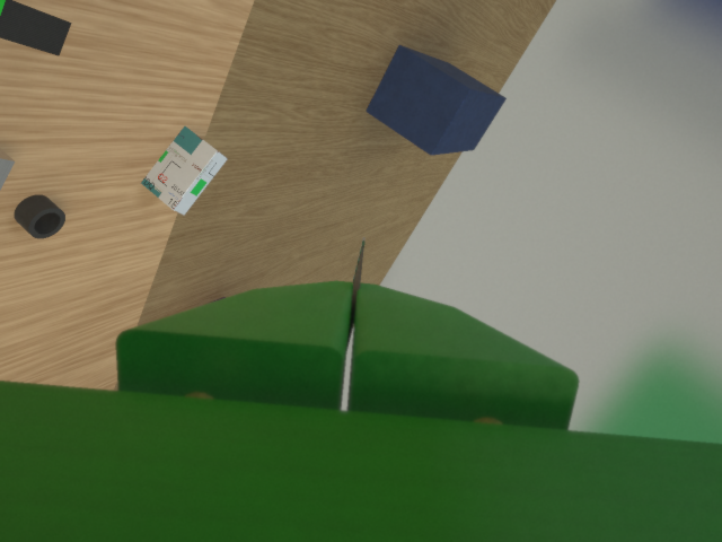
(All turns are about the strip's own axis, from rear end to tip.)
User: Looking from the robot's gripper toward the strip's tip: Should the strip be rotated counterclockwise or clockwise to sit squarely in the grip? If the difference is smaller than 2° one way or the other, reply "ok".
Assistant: counterclockwise

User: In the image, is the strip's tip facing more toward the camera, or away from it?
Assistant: away

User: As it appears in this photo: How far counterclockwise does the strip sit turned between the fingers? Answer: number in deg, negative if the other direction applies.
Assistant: -8

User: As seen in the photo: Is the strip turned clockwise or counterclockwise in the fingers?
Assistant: clockwise
